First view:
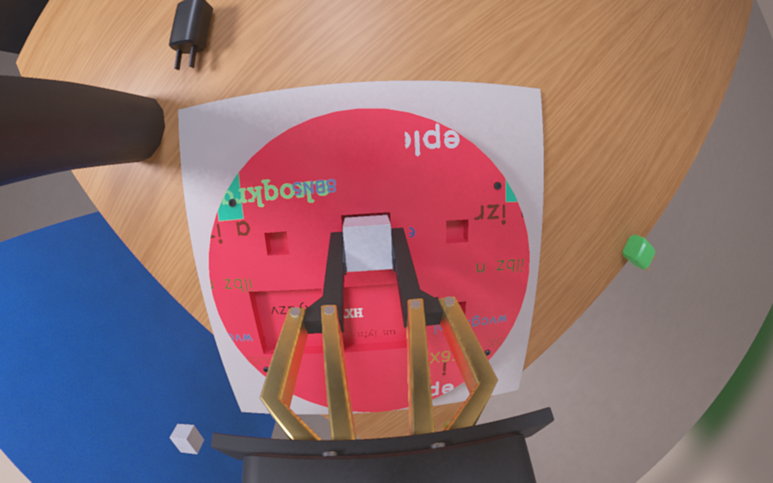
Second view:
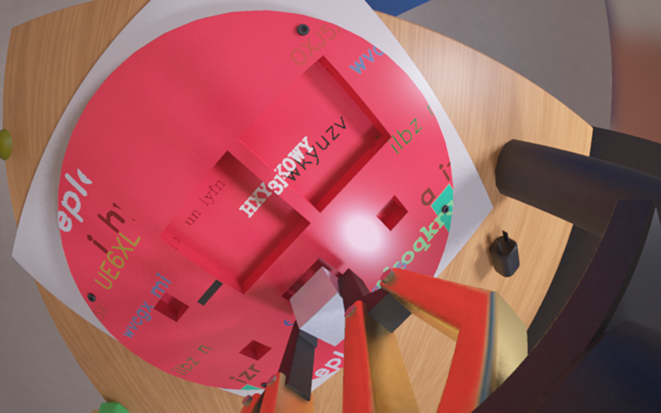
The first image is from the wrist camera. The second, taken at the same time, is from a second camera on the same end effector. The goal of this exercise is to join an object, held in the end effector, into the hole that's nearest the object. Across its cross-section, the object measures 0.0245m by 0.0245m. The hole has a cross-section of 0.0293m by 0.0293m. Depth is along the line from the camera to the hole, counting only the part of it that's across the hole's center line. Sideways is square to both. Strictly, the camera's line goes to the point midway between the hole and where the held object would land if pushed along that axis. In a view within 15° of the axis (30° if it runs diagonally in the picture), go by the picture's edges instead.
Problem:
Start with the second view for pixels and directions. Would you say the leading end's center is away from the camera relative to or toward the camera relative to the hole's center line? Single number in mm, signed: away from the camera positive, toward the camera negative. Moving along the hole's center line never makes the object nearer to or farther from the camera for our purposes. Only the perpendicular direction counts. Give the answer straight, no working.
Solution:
+1.1
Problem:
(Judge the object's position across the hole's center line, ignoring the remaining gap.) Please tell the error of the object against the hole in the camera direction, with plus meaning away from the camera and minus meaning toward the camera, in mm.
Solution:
+1.1 mm
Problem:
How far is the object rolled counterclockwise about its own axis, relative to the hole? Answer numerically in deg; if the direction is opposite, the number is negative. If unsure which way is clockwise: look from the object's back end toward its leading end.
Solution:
0
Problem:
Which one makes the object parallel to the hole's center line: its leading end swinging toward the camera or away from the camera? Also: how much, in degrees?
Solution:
toward, 2 degrees
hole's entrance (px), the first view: (367, 237)
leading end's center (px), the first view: (367, 236)
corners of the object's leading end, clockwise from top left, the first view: (345, 217), (387, 215), (388, 254), (348, 257)
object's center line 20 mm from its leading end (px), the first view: (368, 247)
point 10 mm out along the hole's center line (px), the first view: (367, 241)
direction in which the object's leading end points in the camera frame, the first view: [-0.07, -0.28, 0.96]
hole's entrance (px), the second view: (319, 290)
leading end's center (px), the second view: (322, 294)
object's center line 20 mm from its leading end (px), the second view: (334, 317)
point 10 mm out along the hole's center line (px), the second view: (325, 301)
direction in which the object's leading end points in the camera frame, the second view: [-0.30, -0.28, 0.91]
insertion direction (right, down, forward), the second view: [-0.32, -0.31, 0.89]
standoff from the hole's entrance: 2.5 mm
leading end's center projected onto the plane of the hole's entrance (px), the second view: (320, 291)
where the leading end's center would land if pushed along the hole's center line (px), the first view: (367, 235)
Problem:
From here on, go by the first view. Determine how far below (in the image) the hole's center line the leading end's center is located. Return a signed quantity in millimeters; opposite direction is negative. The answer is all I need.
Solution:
-1.1
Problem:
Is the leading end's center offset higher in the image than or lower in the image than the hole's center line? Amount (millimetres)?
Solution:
higher, 1.1 mm
